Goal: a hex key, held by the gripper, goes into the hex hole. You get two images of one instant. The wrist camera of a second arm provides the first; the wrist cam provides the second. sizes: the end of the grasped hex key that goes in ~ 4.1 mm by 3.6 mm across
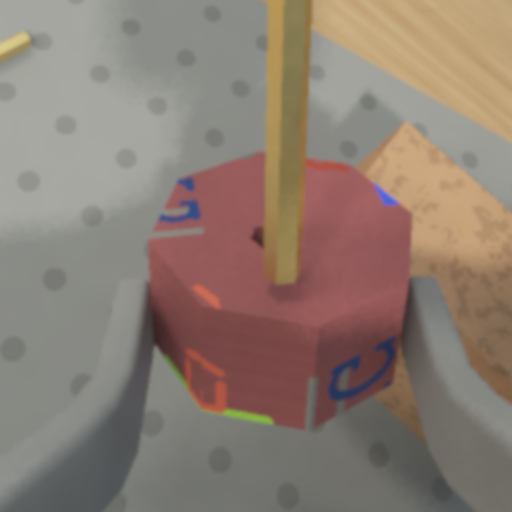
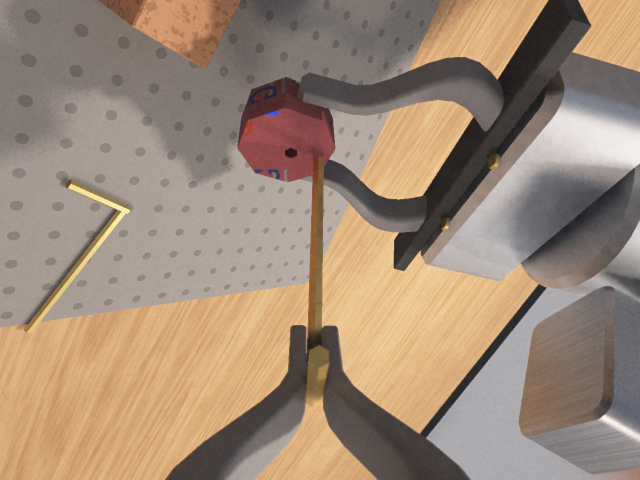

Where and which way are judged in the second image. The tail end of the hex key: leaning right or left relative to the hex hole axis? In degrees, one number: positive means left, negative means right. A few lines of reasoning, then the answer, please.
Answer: Tip at (318, 159)
50 mm back along its center line: (315, 292)
If it were straight, that would be at (323, 291)
The difference has a component of 8.4 px left
At about 3.76 px/mm, that's 8.4 / 3.76 = 2.2 mm
Its tail end leans asin(2.2 / 50) = 3° that way, so its tip points right
Answer: 3
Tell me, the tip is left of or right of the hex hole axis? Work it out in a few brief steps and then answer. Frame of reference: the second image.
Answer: Tip at (318, 159), hex hole at (290, 153)
Gap along the axis ≈ 2.3 mm
Pushed straight in, it lands at (318, 154)
Its miss has a component of 27.3 px right
Scale that way ≈ 2.95 px/mm
Offset = 27.3 / 2.95 = 9.3 mm
Answer: right
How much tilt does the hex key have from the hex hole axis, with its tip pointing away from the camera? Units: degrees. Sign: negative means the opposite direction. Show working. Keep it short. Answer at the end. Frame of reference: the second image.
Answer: If it were straight, the hex key would be seen about 44° from end-on
It's seen about 44° from end-on
Its tail end leans 44 - 44 = 0°
Answer: 0
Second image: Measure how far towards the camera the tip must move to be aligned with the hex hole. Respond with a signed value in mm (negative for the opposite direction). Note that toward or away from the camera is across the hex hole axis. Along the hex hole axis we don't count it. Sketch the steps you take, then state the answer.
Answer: The second image: tip at (318, 159), hex hole at (290, 153)
The first image: tip at (282, 274), hex hole at (269, 235)
Let g be the gap along the axis, d the offset away from the second image's camera, and s the offset to the right in the second image
s ≈ 9.3 mm
In the second image it looks 1.8 mm out along the axis: 0.68 g + 0.73 d - 0.03 s = 1.8
In the first image it looks -4.0 mm out along the axis: 0.77 g - 0.16 d - 0.61 s = -4.0
Solving: g = 2.3 mm, d = 0.7 mm
Answer: 0.7
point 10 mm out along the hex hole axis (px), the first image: (273, 165)
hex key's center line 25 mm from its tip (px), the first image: (288, 64)
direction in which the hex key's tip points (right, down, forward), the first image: [-0.01, 0.90, 0.43]
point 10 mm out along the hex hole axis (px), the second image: (290, 174)
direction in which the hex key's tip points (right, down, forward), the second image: [0.01, -0.81, 0.58]
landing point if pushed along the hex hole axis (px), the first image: (281, 290)
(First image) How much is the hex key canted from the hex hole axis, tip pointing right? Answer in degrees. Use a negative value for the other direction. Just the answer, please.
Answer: 1
